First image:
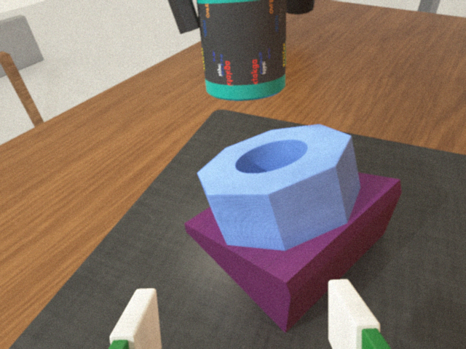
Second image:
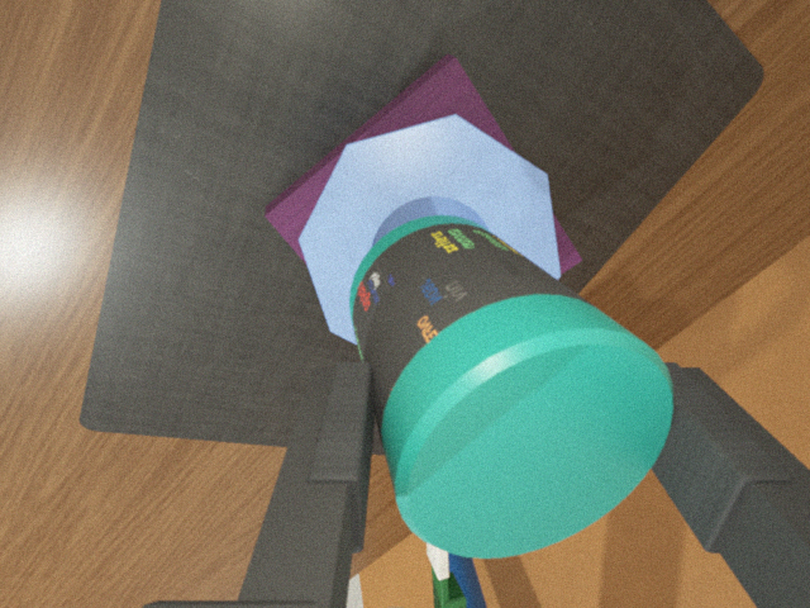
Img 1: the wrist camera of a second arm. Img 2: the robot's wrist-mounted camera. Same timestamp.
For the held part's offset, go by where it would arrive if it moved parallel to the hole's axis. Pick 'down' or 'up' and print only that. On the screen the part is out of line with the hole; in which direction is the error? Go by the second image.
up
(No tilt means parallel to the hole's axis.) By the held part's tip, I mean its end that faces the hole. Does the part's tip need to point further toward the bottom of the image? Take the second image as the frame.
Yes
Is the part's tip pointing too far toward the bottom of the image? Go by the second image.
No
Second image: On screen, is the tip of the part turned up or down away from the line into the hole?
up
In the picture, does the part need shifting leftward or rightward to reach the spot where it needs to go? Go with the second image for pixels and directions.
It needs shifting rightward.
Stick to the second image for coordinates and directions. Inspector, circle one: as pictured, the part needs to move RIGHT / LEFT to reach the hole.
Right
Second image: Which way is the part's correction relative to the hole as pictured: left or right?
Right
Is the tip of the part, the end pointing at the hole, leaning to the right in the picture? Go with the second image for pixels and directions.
No
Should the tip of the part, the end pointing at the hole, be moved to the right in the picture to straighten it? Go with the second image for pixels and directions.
Yes
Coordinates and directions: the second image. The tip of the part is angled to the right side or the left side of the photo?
It is angled to the left side.
